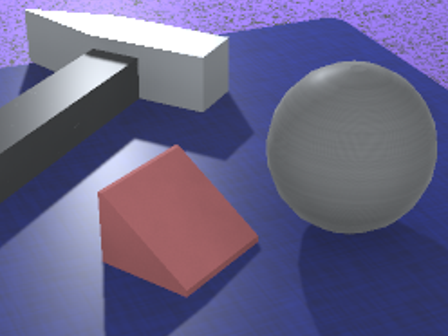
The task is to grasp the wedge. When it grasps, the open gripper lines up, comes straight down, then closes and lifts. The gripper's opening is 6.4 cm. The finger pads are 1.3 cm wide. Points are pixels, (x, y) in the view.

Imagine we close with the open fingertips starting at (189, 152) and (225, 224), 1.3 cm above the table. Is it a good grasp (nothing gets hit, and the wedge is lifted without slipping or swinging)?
No.
